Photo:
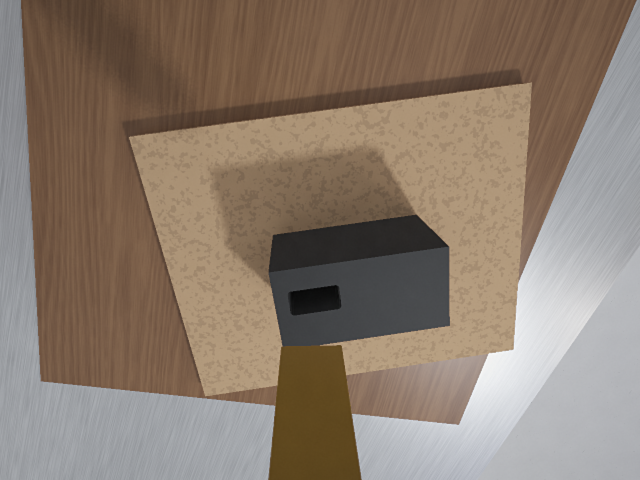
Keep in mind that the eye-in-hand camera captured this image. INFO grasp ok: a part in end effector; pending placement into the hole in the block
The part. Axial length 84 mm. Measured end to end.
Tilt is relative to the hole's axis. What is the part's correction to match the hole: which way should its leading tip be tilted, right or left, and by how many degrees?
Left, 2 degrees

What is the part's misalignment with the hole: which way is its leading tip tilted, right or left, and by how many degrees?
Right, 2 degrees

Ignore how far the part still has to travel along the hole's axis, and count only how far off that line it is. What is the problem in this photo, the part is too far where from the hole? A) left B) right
A

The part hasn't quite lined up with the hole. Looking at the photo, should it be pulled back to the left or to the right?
It should be pulled back to the right.

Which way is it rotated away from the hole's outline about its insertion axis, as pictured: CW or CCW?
CW

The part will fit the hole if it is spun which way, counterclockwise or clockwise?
counterclockwise

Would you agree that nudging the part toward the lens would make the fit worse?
Yes

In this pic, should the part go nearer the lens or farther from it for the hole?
Farther

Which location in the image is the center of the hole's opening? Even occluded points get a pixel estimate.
(314, 300)

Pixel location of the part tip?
(311, 356)

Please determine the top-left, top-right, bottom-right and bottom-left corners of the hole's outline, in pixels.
(286, 292), (338, 284), (341, 308), (291, 316)

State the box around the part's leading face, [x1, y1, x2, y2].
[282, 345, 339, 367]

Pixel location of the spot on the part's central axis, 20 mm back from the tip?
(312, 410)

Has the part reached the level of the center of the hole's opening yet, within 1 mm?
No

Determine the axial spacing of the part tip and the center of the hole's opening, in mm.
34.3

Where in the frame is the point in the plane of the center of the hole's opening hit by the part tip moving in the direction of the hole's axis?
(306, 295)
